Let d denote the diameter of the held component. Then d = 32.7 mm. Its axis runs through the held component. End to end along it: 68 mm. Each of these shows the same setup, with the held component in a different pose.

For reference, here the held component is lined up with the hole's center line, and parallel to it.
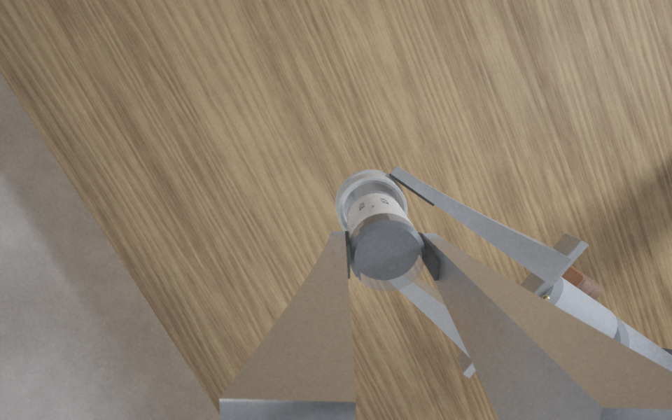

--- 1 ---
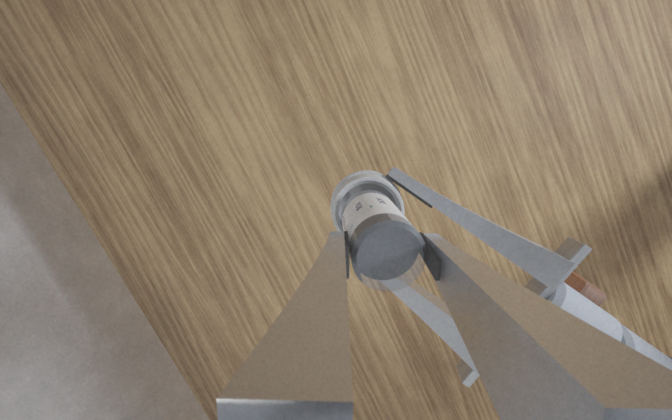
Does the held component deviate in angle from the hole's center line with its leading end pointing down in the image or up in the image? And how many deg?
Up, 1.6°
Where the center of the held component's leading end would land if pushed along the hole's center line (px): [367, 214]

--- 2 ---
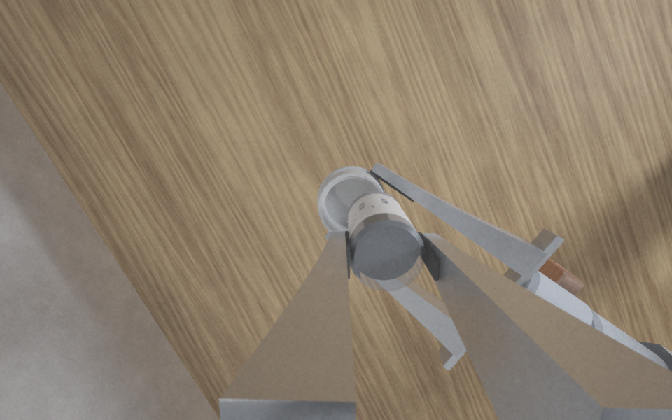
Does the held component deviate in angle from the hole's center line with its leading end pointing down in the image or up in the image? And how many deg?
Down, 0.6°
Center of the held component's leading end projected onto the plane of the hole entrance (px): [372, 210]

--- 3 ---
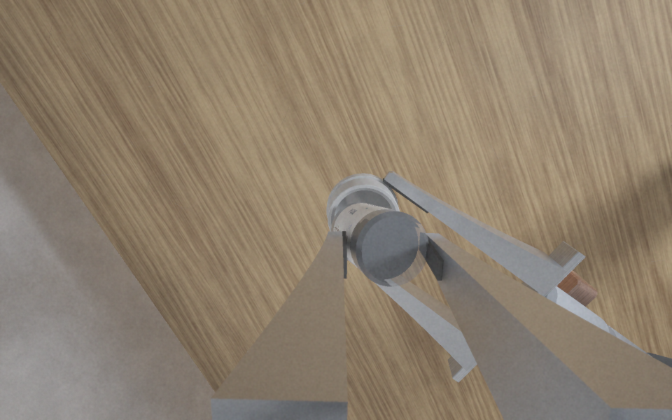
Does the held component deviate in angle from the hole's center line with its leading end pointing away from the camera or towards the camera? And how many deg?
Away, 12.3°
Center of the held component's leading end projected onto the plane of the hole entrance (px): [356, 226]

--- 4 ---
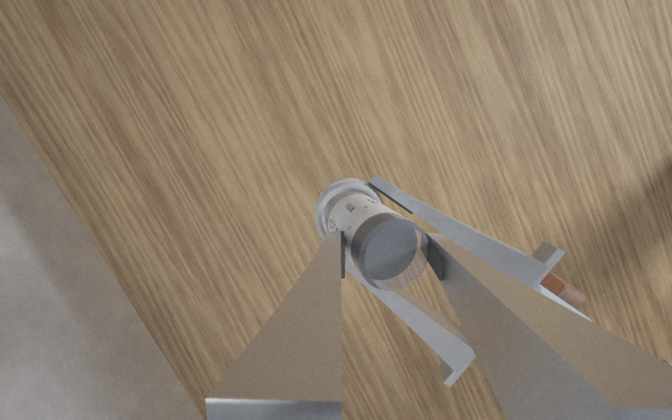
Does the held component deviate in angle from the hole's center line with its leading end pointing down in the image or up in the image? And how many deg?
Up, 1.1°
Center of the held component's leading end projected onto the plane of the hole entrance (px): [350, 212]

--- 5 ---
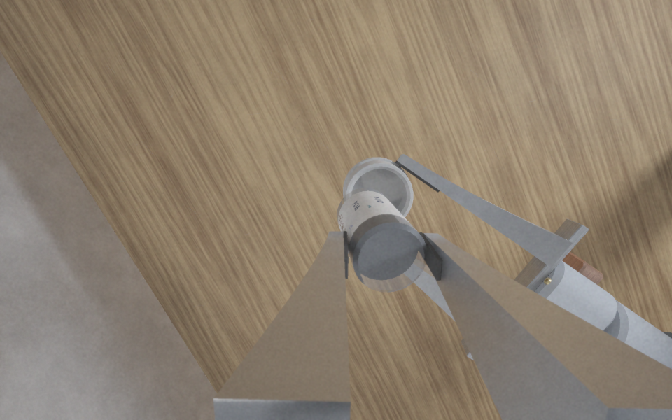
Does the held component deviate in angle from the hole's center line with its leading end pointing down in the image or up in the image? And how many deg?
Up, 2.4°
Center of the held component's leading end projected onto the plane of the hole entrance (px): [361, 205]

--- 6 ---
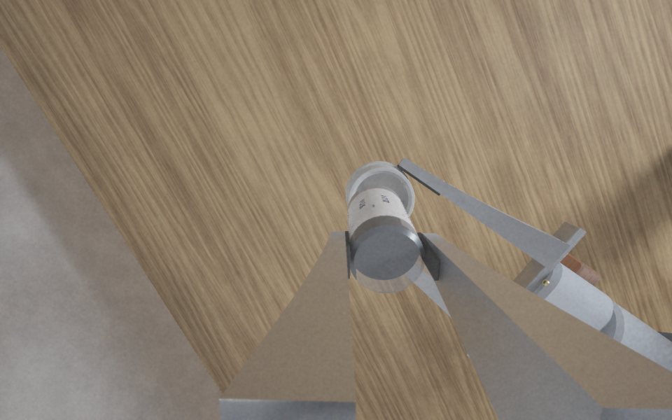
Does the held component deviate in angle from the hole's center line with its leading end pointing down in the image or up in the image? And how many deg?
Up, 4.6°
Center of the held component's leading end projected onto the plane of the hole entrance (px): [371, 200]

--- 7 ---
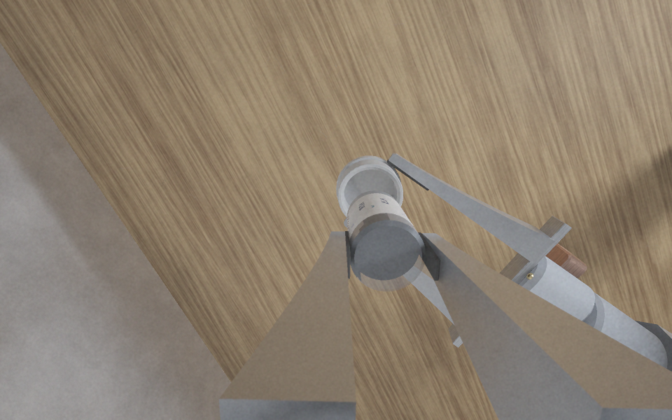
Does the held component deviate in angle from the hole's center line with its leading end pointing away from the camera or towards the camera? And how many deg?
Away, 3.9°
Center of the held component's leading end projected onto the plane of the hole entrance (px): [370, 201]
